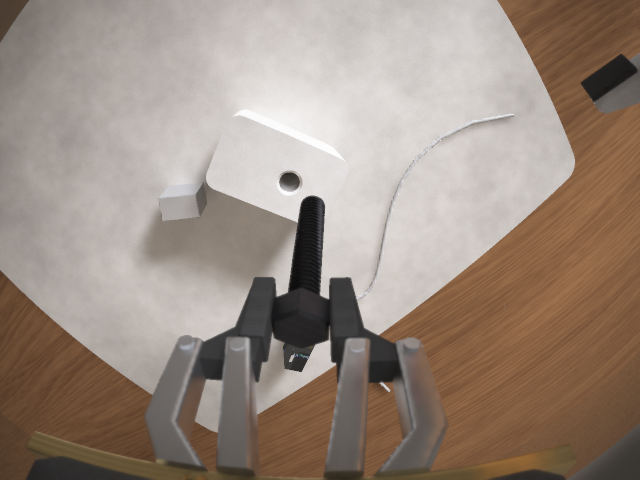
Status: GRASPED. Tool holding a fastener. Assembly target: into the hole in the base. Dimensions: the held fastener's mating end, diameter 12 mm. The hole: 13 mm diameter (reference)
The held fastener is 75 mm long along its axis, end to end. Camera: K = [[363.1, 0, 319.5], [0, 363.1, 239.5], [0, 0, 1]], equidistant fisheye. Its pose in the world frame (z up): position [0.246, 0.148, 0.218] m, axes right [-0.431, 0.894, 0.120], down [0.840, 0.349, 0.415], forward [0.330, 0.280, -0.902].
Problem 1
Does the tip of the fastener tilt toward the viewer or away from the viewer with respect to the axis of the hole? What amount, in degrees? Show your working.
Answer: If it were straight, the fastener would be seen about 20° from end-on
It's seen about 33° from end-on
Its back end leans 33 - 20 = 13° away from the viewer, so its tip points toward the viewer
So: toward, 13°

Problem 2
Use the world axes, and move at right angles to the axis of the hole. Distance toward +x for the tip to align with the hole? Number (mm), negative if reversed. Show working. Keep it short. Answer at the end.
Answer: Move to the right ≈ -9.5 mm, along [-0.60, 0.80, 0.00]
Move away from the viewer ≈ 1.8 mm, along [0.80, 0.60, 0.00]
x: -9.5 × -0.6 + 1.8 × 0.8 = 7.1 mm
So: 7.1

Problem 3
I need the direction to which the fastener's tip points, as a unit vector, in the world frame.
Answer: [-0.28, 0.04, -0.96]

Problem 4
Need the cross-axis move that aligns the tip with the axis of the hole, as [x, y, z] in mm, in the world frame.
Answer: [7.2, -6.5, 0.0]

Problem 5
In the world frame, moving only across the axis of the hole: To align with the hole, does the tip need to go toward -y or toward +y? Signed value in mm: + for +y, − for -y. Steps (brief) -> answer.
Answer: Move to the right ≈ -9.5 mm, along [-0.60, 0.80, 0.00]
Move away from the viewer ≈ 1.8 mm, along [0.80, 0.60, 0.00]
y: -9.5 × 0.8 + 1.8 × 0.6 = -6.5 mm
So: -6.5

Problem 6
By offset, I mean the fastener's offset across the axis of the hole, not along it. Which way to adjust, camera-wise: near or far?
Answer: Far.

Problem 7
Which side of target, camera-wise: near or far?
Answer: Near.

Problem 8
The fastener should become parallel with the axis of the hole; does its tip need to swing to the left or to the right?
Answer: left

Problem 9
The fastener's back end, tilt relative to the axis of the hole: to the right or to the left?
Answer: left
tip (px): [312, 205]
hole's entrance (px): [289, 183]
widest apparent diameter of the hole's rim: 21 px
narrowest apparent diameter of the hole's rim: 20 px
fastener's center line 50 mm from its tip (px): [305, 279]
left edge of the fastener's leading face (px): [301, 206]
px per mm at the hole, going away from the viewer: 1.5
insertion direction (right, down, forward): [-0.12, -0.42, 0.90]
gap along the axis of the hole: 54.1 mm
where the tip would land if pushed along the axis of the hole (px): [303, 176]
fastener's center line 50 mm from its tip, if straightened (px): [327, 251]
